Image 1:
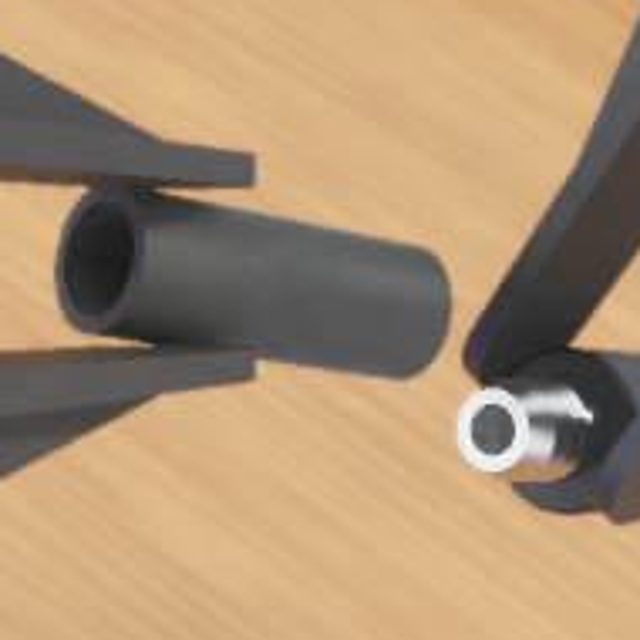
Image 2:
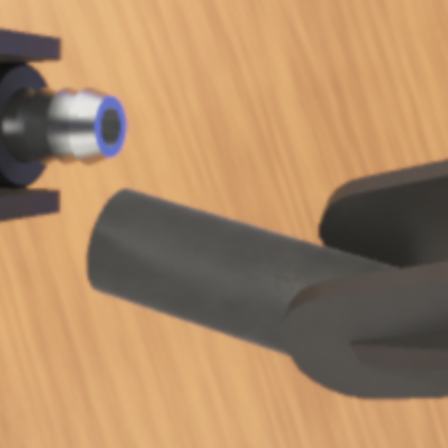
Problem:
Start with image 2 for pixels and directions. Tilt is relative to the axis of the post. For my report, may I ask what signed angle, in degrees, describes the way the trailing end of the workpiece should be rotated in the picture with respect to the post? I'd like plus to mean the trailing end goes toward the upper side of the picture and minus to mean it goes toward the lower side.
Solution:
+13°
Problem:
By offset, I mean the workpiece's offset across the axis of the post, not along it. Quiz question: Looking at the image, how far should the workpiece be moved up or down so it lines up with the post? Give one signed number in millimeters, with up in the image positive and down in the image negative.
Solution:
+14.0 mm
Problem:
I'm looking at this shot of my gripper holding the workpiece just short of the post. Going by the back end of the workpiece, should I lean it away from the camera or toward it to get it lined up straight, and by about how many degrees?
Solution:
Toward the camera, 6°
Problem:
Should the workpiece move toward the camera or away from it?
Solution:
away
